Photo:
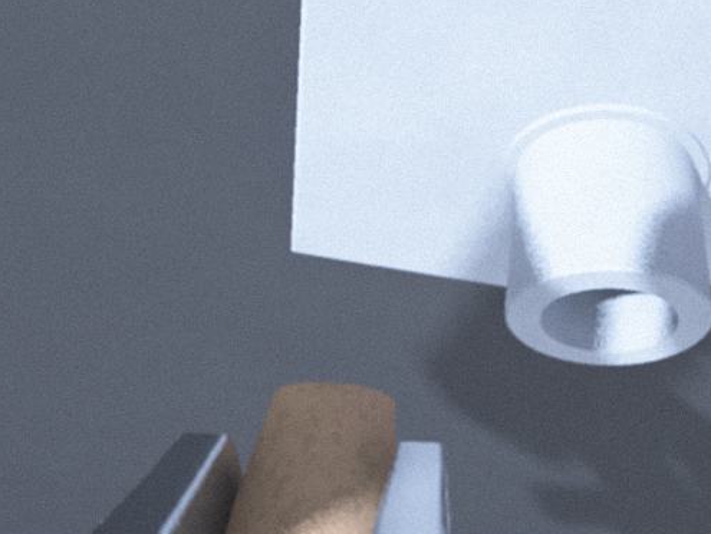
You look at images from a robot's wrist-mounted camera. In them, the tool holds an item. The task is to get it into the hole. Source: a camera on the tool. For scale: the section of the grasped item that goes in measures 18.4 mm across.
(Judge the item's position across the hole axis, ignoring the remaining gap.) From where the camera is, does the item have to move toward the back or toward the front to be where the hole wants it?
front

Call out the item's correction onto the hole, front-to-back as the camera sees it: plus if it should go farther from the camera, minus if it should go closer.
-5 mm

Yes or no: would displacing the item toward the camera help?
Yes

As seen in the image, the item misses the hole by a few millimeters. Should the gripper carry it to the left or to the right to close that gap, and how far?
To the right, 34 mm

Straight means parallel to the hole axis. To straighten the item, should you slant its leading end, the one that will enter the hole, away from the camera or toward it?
away

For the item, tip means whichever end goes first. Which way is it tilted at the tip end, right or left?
left

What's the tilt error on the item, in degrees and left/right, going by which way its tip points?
2° left
